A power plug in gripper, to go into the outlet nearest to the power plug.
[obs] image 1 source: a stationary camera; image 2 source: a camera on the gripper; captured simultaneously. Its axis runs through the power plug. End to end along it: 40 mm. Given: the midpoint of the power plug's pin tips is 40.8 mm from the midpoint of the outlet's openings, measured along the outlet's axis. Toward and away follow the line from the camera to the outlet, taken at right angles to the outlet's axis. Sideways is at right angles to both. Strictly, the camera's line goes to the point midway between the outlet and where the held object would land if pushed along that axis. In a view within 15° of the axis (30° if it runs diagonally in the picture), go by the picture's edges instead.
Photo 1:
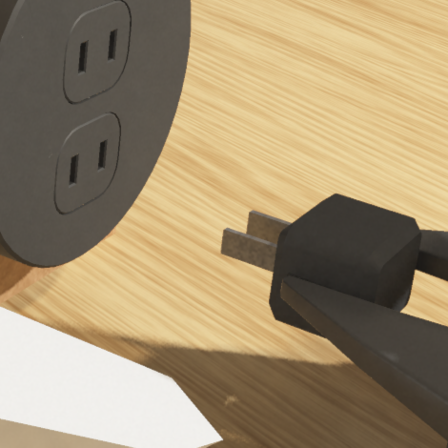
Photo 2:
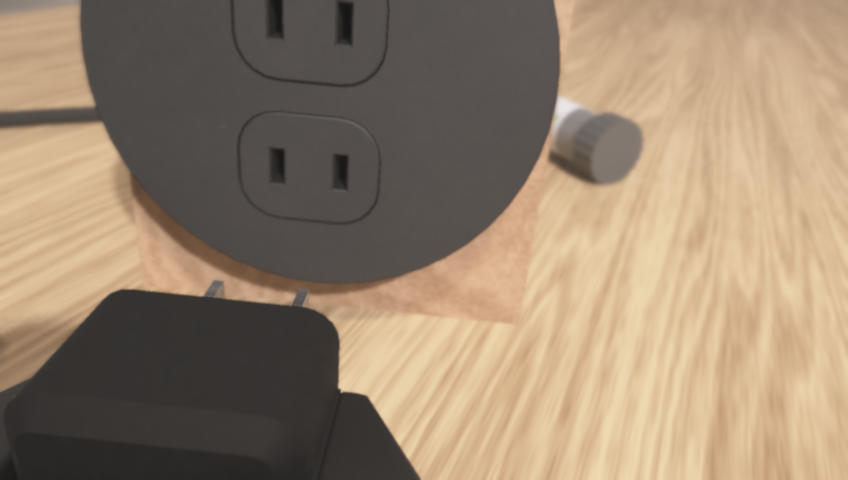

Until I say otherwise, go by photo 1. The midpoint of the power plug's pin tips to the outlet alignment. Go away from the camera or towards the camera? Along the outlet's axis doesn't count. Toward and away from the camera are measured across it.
towards

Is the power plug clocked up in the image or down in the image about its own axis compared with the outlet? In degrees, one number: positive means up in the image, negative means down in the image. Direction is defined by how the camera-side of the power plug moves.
0
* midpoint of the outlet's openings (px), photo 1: [88, 163]
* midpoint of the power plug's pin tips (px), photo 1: [235, 231]
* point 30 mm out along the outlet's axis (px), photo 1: [194, 199]
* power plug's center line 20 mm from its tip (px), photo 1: [312, 257]
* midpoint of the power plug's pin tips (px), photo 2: [262, 301]
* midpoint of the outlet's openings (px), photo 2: [308, 170]
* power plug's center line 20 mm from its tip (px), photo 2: [218, 385]
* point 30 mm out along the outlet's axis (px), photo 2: [268, 236]
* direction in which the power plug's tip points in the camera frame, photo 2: [0.06, -0.45, 0.89]
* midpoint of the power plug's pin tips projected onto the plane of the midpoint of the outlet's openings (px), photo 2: [317, 195]
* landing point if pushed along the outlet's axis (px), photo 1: [90, 181]

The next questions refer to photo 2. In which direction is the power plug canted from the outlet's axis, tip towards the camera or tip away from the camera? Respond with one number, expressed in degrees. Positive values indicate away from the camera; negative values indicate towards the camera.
0
